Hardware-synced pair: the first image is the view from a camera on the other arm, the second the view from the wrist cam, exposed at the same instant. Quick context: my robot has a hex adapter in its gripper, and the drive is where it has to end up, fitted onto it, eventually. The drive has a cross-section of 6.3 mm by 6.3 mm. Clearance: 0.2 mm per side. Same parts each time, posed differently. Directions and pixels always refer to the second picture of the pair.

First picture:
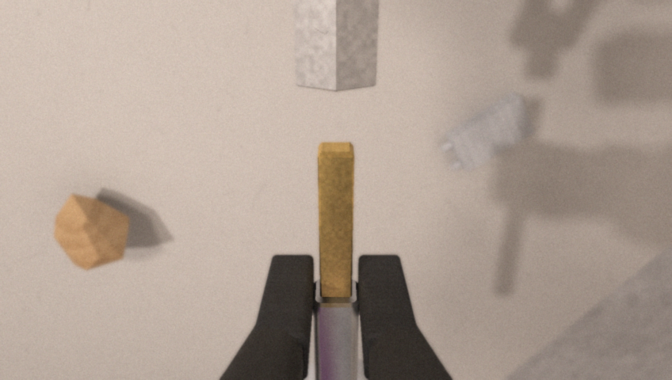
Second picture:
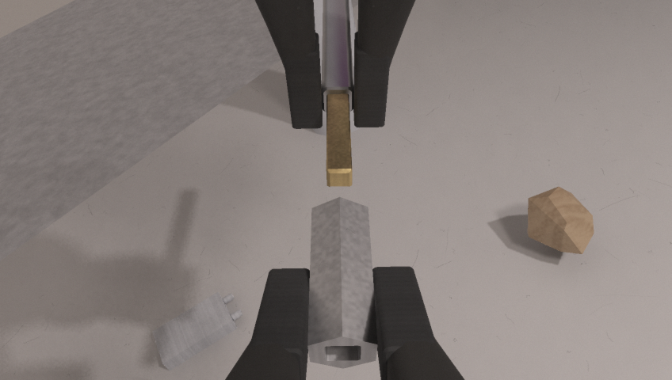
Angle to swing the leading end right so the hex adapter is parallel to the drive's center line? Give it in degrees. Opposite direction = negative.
0

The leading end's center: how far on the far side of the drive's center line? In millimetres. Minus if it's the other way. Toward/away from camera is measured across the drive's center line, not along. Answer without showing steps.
0

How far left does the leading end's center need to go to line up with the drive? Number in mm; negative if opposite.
0

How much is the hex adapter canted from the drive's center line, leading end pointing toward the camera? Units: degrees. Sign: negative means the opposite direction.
0

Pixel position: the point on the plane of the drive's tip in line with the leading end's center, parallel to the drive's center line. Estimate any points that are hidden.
[339, 179]

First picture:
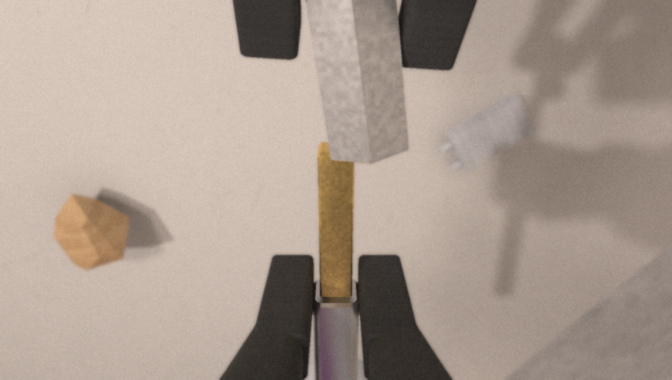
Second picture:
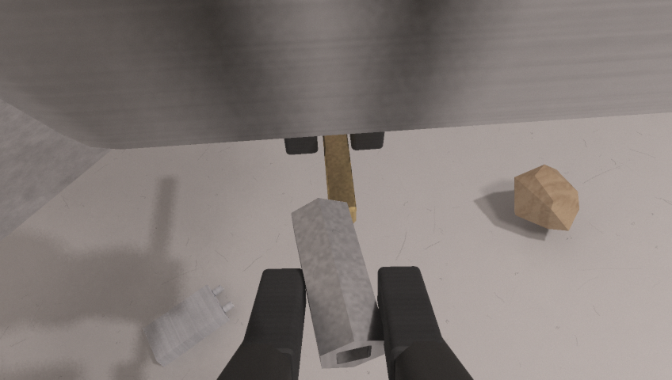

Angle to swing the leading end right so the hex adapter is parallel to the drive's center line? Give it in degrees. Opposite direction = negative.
8

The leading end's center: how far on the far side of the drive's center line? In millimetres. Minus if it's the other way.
-3

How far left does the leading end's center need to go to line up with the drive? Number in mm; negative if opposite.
-5

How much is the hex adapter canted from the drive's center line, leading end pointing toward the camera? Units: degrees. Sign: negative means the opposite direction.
0

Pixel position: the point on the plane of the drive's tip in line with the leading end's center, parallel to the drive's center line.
[319, 212]

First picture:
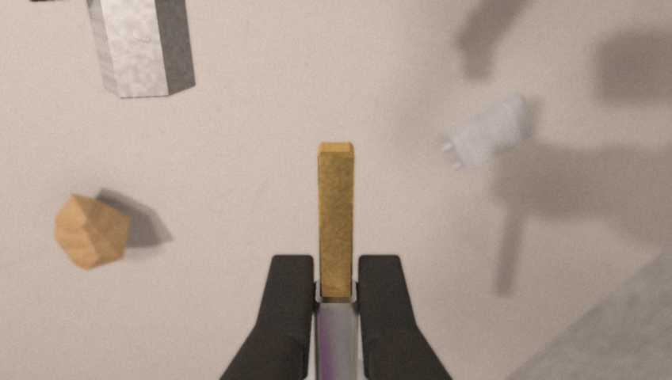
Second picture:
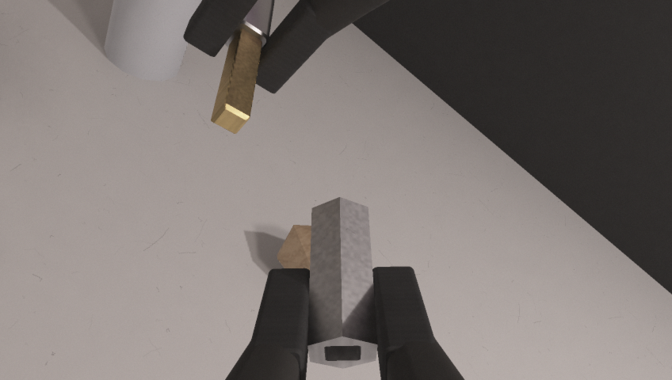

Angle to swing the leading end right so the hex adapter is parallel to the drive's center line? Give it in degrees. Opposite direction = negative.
0

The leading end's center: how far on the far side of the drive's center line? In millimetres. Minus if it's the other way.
17

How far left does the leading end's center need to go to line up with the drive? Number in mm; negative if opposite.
26

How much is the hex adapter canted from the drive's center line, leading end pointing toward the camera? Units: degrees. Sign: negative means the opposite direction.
0

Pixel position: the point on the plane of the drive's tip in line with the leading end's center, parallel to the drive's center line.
[339, 184]

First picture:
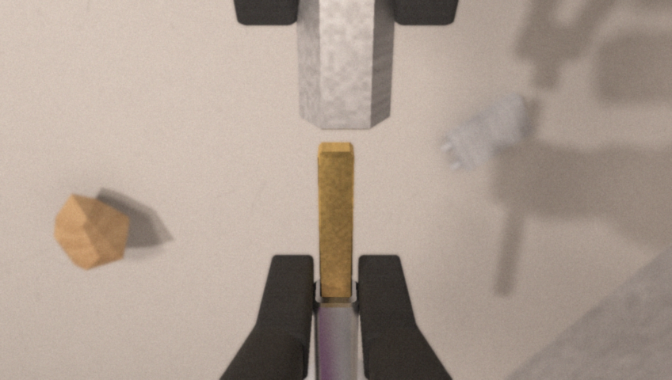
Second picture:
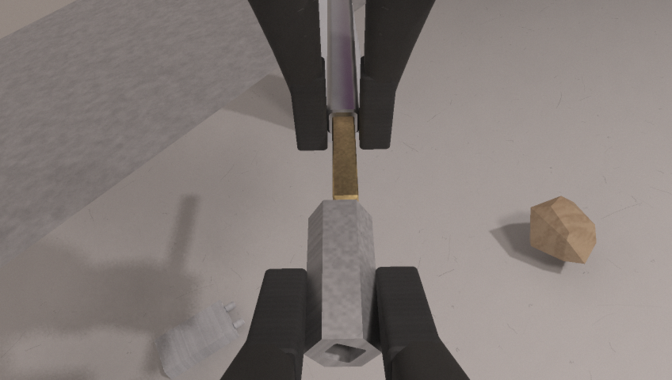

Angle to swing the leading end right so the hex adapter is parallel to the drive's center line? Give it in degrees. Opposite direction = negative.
0

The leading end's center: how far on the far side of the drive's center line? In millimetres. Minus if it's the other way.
-4

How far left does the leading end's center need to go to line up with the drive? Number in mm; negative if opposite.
-1

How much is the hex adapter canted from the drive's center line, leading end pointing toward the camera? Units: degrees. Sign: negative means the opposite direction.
0

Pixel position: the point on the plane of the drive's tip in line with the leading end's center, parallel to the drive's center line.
[339, 195]
